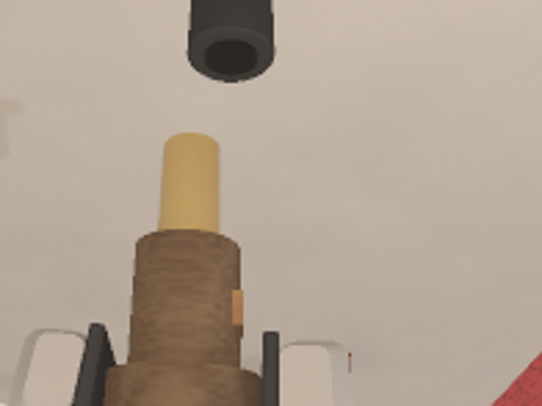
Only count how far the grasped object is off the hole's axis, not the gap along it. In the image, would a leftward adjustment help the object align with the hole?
No
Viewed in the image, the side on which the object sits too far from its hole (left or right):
Left
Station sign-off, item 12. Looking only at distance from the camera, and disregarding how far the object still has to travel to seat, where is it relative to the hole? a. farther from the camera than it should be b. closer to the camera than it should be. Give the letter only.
a
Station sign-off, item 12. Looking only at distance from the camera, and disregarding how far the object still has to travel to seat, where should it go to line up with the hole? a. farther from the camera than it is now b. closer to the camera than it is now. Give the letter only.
b
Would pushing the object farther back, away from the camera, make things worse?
Yes
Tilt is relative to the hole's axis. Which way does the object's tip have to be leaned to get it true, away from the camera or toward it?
Away
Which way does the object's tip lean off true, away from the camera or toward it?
Toward
